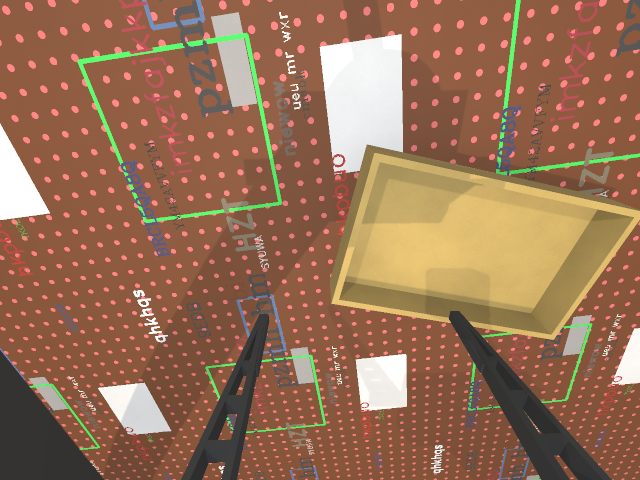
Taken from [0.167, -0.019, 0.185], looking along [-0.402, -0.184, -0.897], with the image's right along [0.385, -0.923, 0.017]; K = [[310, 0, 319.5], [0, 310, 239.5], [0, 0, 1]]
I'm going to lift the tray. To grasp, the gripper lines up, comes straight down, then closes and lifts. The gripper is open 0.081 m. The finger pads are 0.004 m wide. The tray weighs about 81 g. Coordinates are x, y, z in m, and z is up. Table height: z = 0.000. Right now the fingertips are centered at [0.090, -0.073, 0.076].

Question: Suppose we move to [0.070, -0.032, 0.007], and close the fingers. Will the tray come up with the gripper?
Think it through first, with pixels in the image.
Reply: Open fingertips: [213, 250] and [338, 249]
Their height above the table: 0.007 m
Way in: a finger hits the tray at [341, 266].
Answer: No
